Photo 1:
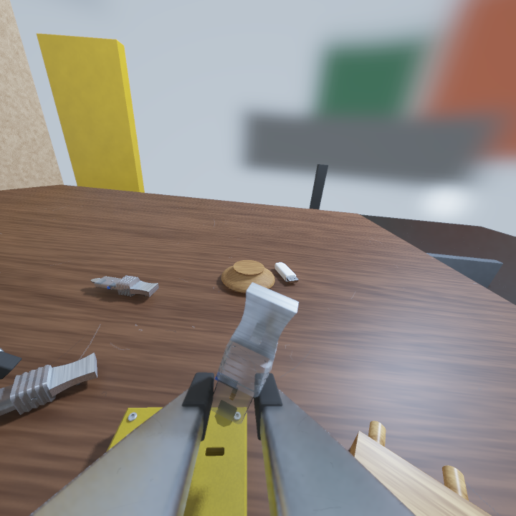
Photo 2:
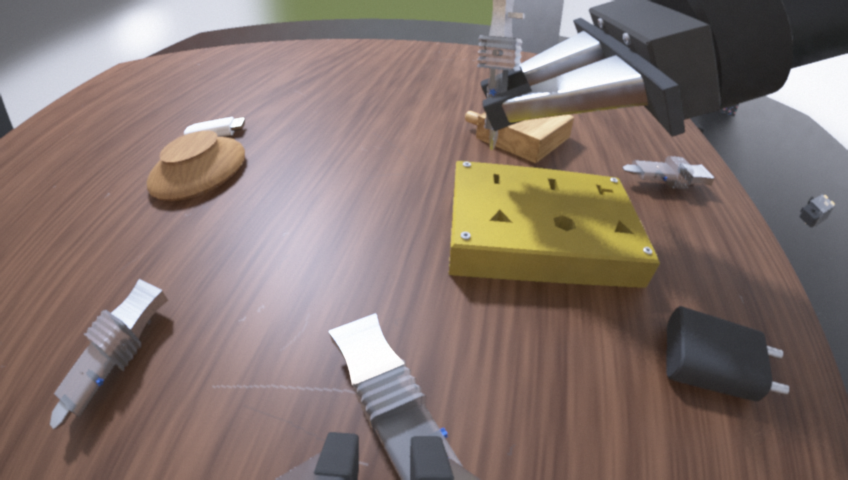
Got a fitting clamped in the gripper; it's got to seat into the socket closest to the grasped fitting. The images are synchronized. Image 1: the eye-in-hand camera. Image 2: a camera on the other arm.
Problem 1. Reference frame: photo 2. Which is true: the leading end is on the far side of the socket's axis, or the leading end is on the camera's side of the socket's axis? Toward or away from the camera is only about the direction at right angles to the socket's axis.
far side
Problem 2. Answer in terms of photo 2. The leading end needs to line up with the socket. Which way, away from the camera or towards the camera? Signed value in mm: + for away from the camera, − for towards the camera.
-1.9
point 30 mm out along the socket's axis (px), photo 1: (214, 415)
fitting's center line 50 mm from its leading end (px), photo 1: (251, 350)
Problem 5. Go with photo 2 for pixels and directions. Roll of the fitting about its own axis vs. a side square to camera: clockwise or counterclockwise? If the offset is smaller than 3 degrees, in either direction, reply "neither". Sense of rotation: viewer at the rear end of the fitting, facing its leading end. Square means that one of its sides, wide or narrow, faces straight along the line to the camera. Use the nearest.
clockwise
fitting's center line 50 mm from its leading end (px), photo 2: (500, 44)
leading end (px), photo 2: (492, 149)
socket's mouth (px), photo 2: (496, 178)
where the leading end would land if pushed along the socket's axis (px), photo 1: (220, 441)
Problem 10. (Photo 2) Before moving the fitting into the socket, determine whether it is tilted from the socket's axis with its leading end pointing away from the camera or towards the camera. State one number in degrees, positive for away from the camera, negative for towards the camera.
-13
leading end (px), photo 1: (220, 424)
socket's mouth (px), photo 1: (214, 451)
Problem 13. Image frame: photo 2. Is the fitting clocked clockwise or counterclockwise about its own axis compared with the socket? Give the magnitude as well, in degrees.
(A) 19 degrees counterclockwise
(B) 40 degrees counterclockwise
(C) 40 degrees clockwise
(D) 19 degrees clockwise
D
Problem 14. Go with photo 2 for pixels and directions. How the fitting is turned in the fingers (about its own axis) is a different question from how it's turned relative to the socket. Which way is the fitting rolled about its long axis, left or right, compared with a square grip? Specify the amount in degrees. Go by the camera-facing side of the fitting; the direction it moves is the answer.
left, 19 degrees
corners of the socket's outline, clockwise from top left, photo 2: (493, 173), (499, 174), (500, 184), (494, 183)
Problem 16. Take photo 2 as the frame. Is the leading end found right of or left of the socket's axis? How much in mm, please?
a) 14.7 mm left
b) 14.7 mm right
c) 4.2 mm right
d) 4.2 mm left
d
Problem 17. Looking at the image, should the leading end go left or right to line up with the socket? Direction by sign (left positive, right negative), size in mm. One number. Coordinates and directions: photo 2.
-4.2
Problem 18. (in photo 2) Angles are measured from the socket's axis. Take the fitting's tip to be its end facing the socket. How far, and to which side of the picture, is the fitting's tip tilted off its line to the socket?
2° to the right
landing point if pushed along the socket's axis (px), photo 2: (488, 175)
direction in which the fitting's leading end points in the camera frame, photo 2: [-0.03, 0.87, 0.49]
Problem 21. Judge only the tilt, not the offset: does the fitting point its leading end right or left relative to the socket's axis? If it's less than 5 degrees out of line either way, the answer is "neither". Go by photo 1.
left
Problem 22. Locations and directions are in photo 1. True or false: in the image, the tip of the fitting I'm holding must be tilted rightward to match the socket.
True
